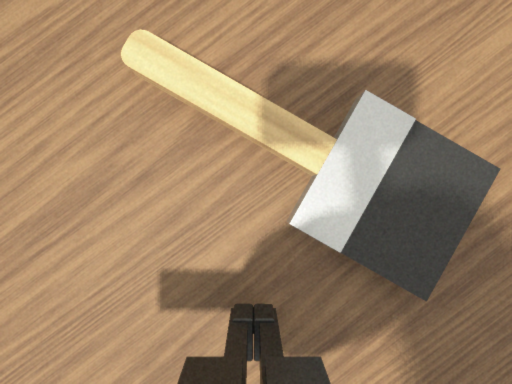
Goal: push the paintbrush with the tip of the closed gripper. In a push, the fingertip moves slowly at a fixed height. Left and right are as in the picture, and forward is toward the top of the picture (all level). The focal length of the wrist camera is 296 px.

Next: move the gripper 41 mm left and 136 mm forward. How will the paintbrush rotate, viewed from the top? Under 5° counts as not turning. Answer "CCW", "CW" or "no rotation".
CW

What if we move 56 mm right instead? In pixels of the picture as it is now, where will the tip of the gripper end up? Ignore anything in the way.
(373, 322)

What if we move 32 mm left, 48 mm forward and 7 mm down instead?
(186, 218)

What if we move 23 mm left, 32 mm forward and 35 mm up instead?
(186, 272)
